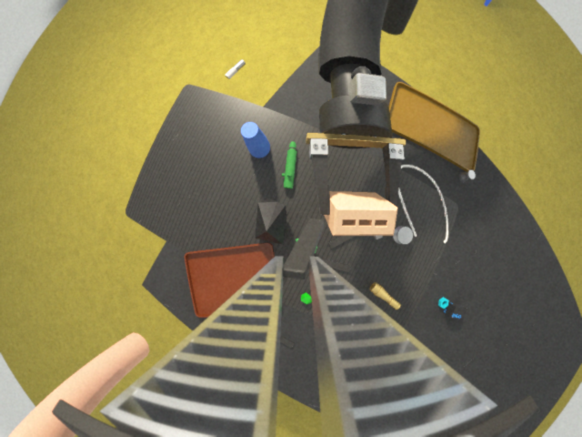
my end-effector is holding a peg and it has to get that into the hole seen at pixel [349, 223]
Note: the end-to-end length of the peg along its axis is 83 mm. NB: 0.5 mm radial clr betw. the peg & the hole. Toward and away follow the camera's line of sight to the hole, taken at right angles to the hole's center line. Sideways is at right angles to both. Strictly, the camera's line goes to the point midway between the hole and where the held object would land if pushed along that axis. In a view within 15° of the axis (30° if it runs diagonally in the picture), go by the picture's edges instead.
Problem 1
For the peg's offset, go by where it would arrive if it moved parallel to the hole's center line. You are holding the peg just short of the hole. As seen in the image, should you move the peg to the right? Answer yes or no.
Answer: Yes
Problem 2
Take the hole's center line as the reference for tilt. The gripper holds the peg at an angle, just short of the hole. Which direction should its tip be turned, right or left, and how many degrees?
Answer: Left, 12 degrees
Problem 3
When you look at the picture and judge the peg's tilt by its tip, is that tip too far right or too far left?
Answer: The tip is too far right.
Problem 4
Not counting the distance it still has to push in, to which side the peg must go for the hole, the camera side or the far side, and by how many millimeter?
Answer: To the far side, 24 mm.
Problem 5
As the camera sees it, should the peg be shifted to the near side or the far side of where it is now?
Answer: the far side
